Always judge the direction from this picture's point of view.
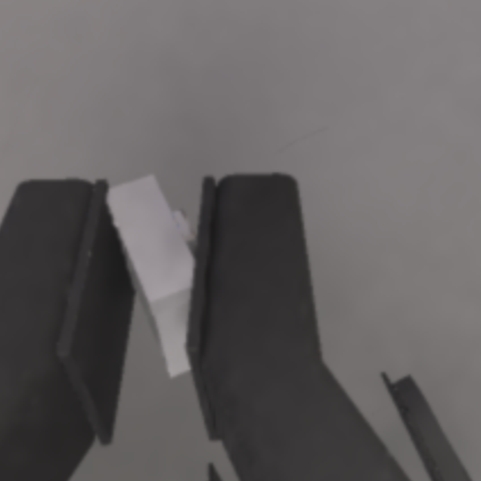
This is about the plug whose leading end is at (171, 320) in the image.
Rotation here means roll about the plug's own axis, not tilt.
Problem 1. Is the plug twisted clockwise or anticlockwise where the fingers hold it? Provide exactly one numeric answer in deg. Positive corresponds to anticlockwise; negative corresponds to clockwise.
24.7
